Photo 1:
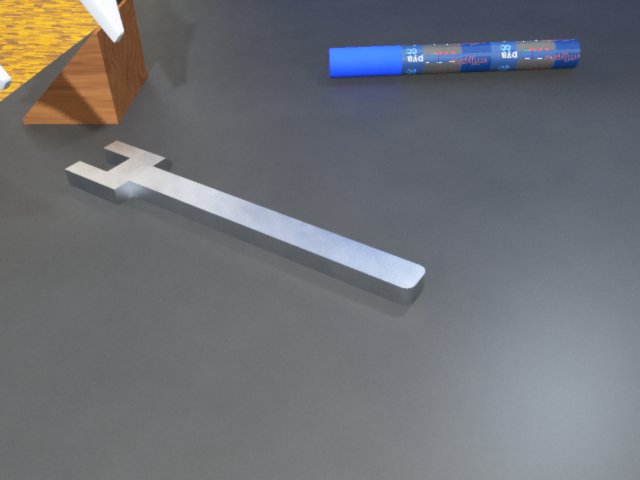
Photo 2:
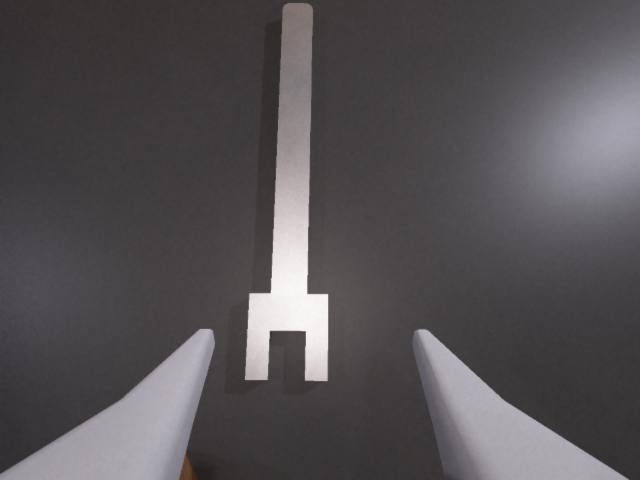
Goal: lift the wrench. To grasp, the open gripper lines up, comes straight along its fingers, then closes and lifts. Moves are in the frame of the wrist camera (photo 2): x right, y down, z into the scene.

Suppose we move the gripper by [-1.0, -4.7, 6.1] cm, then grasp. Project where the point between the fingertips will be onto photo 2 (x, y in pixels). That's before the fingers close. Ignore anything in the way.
[292, 182]

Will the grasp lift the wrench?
No.
